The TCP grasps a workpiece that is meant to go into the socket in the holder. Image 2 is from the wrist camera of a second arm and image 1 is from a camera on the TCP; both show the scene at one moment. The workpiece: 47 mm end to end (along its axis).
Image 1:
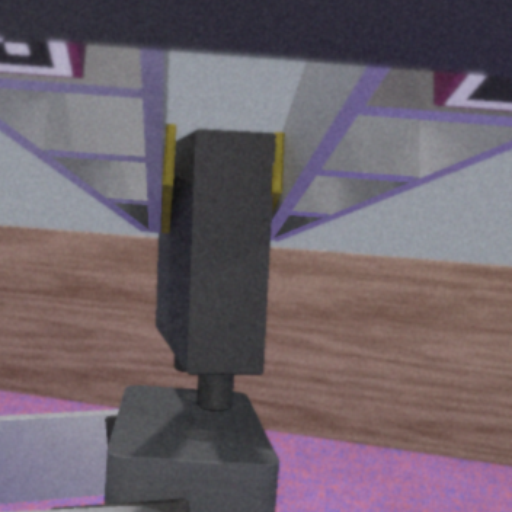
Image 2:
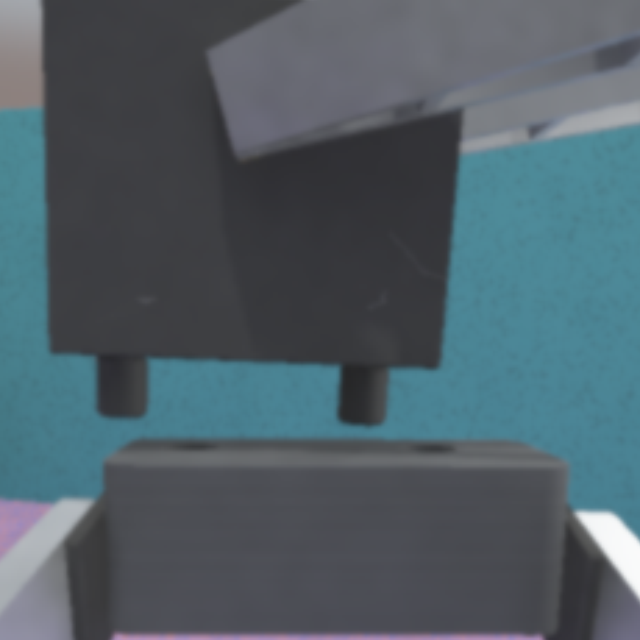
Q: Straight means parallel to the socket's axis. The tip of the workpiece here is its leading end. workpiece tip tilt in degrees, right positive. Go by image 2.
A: -2
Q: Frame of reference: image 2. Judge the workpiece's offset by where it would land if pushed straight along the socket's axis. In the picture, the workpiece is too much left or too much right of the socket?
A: Too much left
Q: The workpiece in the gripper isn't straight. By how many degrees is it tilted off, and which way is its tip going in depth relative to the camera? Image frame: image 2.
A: 2°, tip away from the camera
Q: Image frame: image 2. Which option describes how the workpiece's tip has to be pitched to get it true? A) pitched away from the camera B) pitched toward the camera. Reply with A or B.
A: B
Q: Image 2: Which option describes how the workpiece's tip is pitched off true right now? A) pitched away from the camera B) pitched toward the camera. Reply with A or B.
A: A
